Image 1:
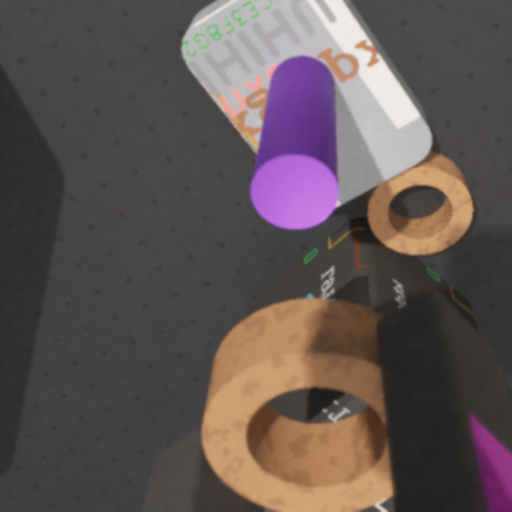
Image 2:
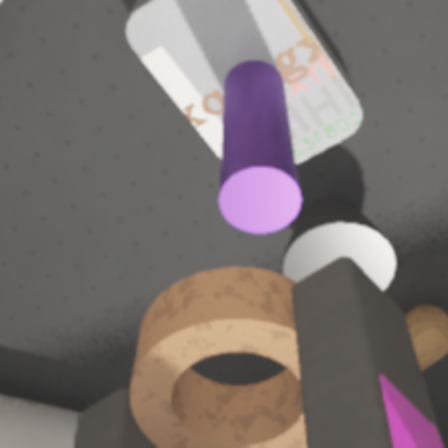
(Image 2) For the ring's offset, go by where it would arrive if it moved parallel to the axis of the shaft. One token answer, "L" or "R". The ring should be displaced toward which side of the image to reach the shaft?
R
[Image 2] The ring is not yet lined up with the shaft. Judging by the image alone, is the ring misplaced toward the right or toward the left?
Toward the left
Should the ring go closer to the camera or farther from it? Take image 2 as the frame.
Farther
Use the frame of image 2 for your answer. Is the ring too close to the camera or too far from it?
Too close
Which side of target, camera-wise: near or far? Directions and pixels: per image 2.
Near.
